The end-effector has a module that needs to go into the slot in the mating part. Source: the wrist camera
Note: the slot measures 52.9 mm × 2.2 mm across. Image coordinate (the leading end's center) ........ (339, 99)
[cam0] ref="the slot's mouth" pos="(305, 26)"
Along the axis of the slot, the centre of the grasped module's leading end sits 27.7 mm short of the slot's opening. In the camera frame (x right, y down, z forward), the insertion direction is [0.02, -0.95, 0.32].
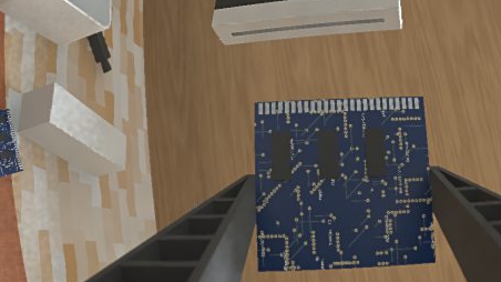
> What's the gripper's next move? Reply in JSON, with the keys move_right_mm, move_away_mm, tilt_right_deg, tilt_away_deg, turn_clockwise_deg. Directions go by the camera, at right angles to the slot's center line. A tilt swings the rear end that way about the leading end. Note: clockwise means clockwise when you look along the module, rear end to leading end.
{"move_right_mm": -11.6, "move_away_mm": 2.2, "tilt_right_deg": -4, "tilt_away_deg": -8, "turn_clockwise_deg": -12}

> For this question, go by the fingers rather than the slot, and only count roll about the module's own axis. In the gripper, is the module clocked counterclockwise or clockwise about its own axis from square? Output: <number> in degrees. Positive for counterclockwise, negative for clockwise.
-1

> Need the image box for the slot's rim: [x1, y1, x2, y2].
[231, 18, 384, 36]

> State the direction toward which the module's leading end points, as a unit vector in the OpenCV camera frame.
[-0.05, -0.98, 0.19]

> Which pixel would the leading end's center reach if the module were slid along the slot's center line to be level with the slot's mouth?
(340, 24)

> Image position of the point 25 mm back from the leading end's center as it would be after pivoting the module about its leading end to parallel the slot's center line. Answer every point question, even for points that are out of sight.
(338, 177)
